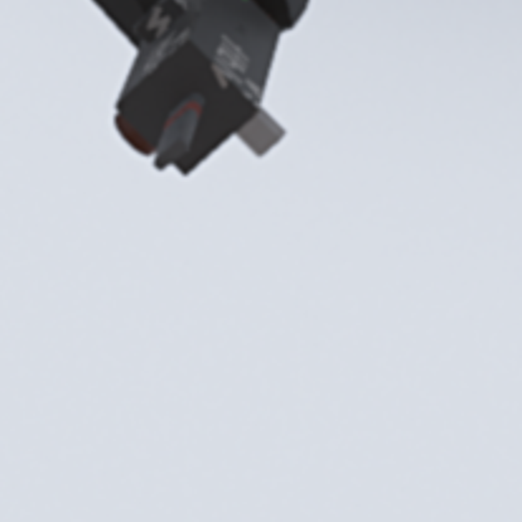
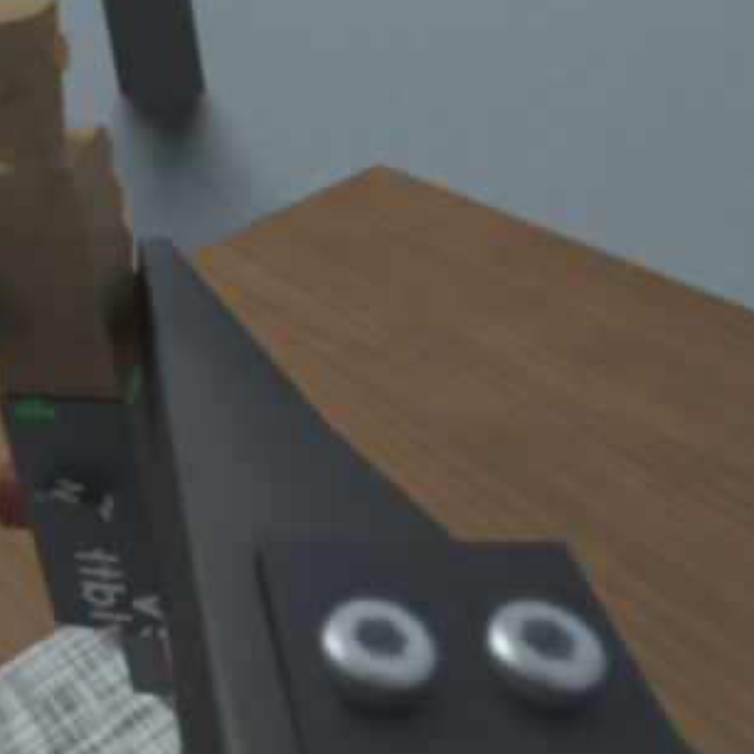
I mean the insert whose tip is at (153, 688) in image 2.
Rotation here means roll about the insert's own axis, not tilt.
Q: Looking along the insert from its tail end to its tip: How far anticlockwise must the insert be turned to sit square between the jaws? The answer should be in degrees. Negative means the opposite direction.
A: 19
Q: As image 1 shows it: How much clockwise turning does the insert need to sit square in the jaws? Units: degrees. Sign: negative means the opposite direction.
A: 19
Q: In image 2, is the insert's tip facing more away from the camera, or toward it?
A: away
